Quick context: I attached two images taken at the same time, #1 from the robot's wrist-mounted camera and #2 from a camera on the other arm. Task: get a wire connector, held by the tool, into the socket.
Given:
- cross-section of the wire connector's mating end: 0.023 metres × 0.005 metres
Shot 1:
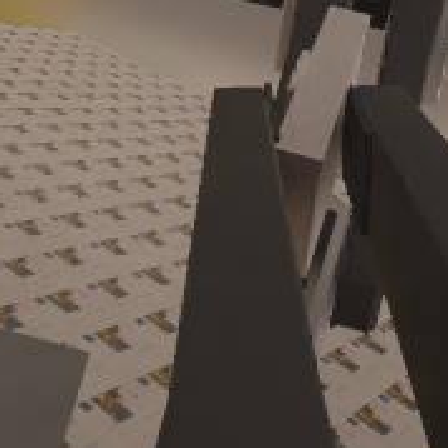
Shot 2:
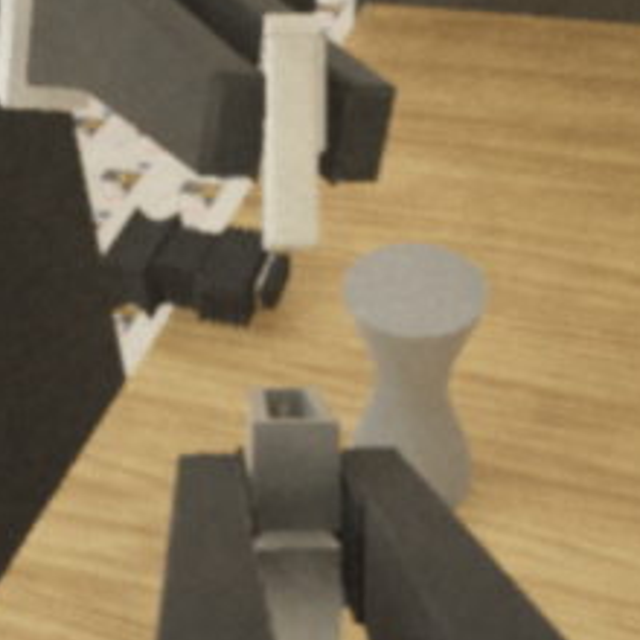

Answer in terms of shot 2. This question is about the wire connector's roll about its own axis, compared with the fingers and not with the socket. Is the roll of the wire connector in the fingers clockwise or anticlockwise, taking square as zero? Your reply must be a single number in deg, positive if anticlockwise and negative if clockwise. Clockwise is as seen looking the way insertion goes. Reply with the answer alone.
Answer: -21.2
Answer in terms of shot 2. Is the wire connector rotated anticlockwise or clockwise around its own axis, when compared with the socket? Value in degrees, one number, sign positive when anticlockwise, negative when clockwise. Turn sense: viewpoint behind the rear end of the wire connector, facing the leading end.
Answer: 0.0
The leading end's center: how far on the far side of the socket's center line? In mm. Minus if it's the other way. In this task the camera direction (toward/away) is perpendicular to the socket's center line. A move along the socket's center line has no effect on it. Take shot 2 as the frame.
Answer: 0.1
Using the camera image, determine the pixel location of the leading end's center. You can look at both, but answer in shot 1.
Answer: [310, 199]
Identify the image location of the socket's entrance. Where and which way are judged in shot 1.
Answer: [302, 272]
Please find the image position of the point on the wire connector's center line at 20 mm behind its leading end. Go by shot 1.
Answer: [323, 97]
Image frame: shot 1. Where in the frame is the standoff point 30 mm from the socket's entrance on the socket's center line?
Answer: [319, 137]
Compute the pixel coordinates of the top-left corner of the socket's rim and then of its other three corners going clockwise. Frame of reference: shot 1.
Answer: [306, 202], [338, 211], [296, 354], [259, 342]
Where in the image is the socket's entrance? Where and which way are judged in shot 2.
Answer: [288, 402]
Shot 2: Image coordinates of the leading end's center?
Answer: [288, 248]
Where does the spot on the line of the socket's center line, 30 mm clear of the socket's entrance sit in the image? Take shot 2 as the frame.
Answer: [287, 138]
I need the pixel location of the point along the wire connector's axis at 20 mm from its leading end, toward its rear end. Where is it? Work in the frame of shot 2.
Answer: [287, 75]
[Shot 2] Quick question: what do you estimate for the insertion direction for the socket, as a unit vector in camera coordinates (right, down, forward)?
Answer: [0.00, 1.00, -0.07]
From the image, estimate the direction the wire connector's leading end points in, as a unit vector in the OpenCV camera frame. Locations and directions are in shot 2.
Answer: [0.00, 1.00, -0.07]
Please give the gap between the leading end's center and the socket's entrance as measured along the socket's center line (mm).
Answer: 17.4 mm
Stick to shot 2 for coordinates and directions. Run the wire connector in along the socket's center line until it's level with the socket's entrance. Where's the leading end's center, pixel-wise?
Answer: [288, 401]
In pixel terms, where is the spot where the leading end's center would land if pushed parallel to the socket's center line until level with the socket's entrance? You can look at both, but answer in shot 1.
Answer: [301, 272]
